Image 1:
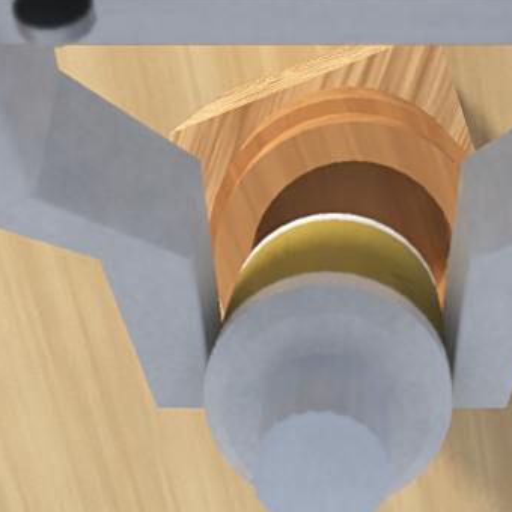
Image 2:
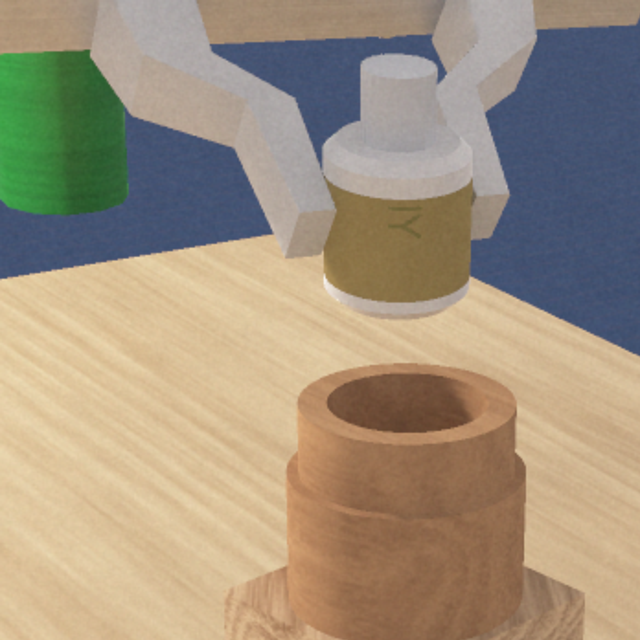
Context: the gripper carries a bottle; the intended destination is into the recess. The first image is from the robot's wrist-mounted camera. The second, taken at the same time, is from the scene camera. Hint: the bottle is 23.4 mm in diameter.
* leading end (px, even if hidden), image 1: (336, 309)
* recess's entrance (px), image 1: (353, 265)
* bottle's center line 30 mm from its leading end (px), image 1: (325, 426)
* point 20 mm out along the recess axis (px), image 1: (356, 303)
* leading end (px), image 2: (397, 294)
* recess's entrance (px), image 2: (407, 401)
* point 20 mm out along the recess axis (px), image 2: (408, 290)
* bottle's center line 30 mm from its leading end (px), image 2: (398, 121)
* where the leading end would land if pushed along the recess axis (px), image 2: (396, 405)
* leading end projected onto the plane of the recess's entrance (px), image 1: (335, 271)

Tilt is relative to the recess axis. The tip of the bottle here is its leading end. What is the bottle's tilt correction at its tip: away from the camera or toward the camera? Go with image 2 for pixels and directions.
The tip needs 6.3° toward the camera.

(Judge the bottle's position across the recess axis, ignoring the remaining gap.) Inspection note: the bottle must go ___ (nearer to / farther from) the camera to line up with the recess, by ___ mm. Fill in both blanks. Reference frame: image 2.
Farther from, 2 mm

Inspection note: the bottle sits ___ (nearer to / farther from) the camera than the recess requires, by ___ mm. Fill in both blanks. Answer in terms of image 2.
Nearer to, 2 mm
